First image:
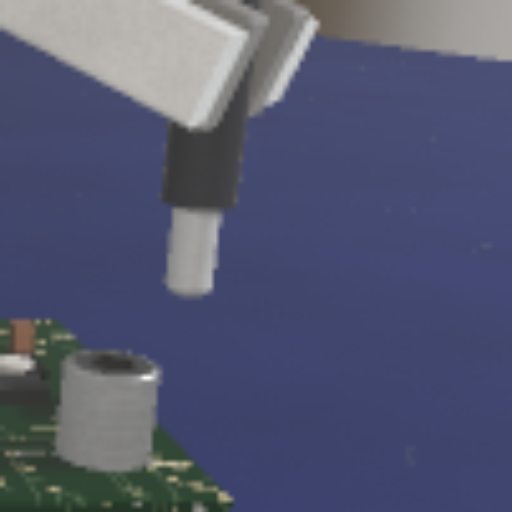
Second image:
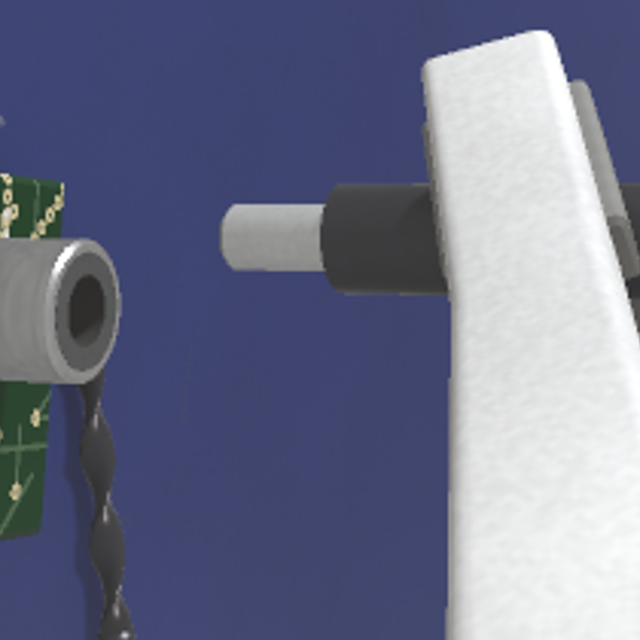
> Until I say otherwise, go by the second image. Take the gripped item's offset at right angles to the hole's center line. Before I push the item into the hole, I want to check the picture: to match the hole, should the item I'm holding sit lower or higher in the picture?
lower

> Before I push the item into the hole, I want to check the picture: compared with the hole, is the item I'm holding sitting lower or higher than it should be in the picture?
higher

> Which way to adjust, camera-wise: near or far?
Near.

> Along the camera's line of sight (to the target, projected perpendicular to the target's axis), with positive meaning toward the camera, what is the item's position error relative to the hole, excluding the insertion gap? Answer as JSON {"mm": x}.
{"mm": -5.7}

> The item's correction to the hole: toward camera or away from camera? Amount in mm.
Toward camera, 5.7 mm.
